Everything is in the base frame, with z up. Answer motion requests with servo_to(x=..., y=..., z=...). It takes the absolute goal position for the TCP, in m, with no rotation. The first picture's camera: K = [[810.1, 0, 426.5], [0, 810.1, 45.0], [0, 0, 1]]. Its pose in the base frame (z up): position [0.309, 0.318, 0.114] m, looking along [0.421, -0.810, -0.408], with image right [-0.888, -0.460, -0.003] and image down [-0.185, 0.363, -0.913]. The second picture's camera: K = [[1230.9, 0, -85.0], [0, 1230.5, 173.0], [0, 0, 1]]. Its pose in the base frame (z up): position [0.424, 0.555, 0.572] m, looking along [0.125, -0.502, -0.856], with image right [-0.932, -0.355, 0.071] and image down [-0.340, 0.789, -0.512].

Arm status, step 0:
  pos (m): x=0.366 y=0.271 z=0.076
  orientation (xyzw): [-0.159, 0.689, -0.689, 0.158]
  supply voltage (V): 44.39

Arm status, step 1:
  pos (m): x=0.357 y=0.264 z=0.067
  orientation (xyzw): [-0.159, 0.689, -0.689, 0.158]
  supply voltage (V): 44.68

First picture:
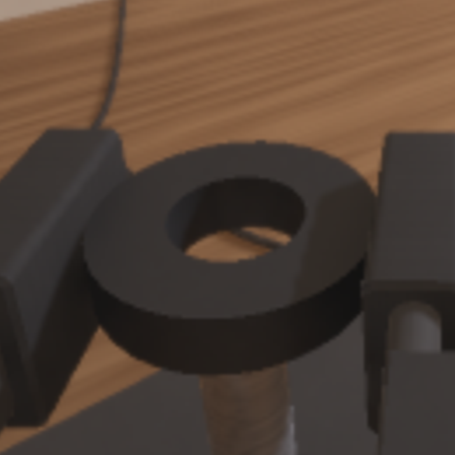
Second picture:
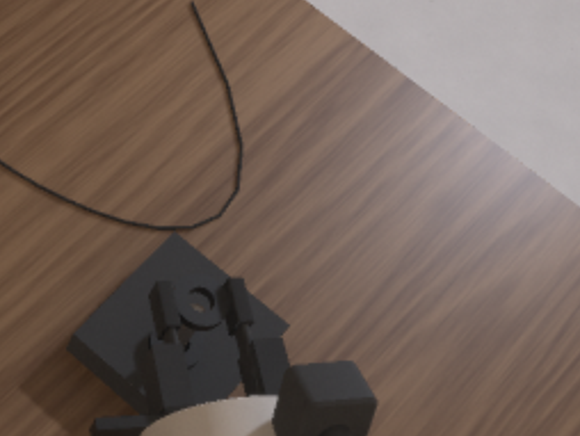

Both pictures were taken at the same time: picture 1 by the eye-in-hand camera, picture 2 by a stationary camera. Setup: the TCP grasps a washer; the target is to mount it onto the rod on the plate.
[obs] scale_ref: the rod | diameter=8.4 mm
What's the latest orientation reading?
[-0.159, 0.689, -0.689, 0.158]
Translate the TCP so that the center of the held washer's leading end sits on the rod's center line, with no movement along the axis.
servo_to(x=0.356, y=0.266, z=0.067)
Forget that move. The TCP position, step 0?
x=0.366 y=0.271 z=0.076
